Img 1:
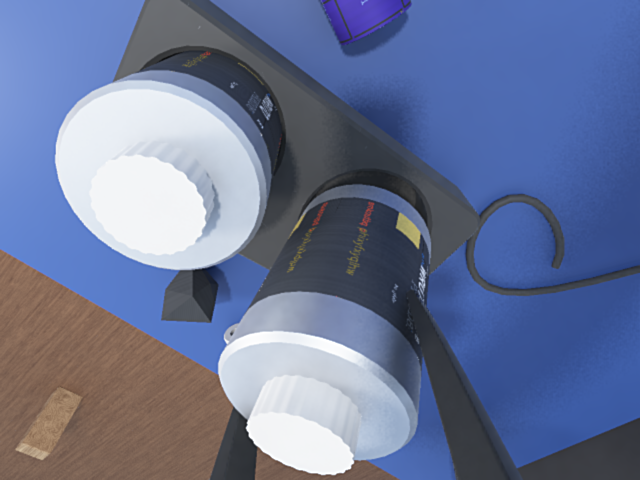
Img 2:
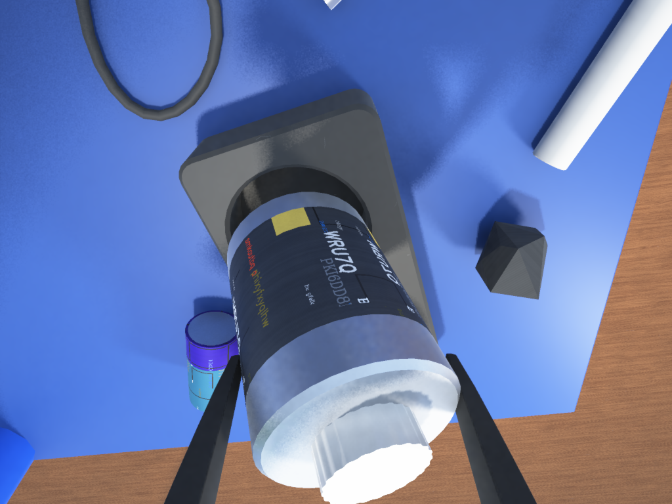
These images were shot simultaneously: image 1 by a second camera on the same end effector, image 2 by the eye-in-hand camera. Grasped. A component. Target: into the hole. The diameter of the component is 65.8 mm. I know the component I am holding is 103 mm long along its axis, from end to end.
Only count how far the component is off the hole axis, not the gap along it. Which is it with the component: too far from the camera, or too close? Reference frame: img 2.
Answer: Too far from the camera, 2 mm.

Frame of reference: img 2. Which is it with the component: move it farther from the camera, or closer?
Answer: Move it closer to the camera, 2 mm.

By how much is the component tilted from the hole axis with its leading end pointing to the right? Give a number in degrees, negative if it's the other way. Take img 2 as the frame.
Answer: -16

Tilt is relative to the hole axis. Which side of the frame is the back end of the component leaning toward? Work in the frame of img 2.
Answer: Right

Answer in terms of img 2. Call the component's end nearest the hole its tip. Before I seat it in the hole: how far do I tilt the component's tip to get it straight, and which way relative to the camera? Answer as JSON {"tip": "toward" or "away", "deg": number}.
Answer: {"tip": "away", "deg": 4}

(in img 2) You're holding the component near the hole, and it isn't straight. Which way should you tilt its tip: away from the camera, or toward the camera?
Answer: away

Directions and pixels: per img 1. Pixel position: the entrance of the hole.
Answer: (364, 232)

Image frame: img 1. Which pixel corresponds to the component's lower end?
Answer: (362, 241)

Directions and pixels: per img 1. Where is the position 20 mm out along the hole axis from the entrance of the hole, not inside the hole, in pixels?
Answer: (368, 253)

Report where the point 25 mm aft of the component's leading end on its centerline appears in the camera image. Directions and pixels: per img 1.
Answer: (352, 273)

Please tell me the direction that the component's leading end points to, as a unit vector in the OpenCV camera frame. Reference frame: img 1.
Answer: [0.27, -0.58, 0.77]

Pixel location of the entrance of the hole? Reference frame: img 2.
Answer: (298, 234)

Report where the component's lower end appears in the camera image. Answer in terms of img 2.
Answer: (299, 251)

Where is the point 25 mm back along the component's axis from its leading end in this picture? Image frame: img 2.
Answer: (312, 287)

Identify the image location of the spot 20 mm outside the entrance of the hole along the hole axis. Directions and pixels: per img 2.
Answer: (296, 256)

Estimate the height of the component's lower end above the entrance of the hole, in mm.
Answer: 12

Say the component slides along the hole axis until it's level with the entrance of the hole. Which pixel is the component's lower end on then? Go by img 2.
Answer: (300, 238)

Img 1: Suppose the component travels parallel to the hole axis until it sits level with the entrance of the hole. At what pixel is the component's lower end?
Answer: (360, 229)
